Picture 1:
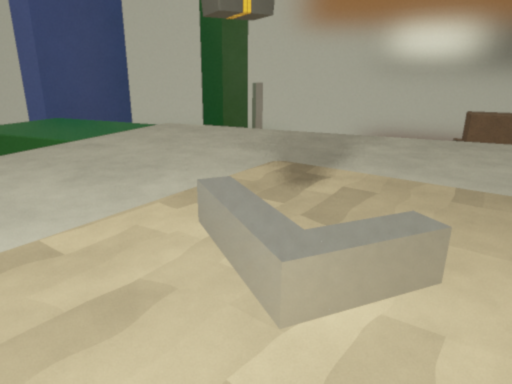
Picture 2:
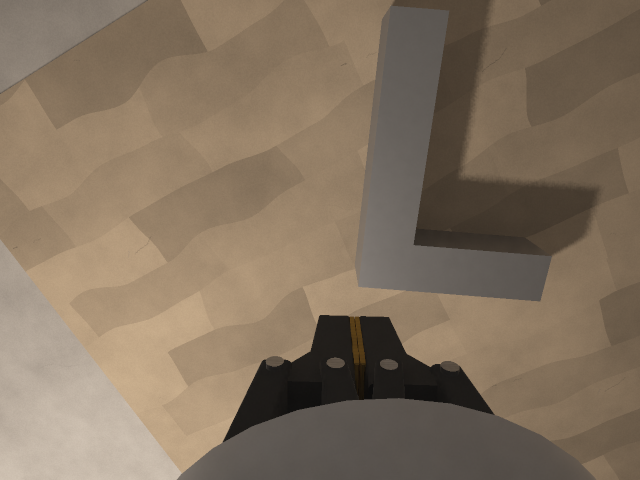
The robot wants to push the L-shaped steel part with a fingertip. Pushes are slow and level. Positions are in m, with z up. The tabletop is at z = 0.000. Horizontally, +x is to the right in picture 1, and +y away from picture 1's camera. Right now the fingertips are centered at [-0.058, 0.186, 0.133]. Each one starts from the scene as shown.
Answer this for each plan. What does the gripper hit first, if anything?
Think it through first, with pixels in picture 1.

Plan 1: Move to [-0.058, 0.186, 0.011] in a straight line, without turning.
Path of the gripper's tip: [237, 15] to [238, 287]
Height above the table: 0.133 m to 0.011 m
After 0.100 m, a finger hits the L-shaped steel part at [267, 246].
Answer: The L-shaped steel part

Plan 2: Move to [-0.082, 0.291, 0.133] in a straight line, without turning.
Path of the gripper's tip: [237, 15] to [208, 39]
Height above the table: 0.133 m to 0.133 m
Nothing is in the way.
Answer: Nothing

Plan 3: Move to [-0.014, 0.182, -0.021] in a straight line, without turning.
Path of the gripper's tip: [237, 15] to [325, 347]
Height above the table: 0.133 m to -0.021 m
After 0.103 m, a finger hits the L-shaped steel part at [289, 240].
Answer: The L-shaped steel part

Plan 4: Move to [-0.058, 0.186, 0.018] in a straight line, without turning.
Path of the gripper's tip: [237, 15] to [238, 273]
Height above the table: 0.133 m to 0.018 m
After 0.100 m, a finger hits the L-shaped steel part at [252, 235].
Answer: The L-shaped steel part
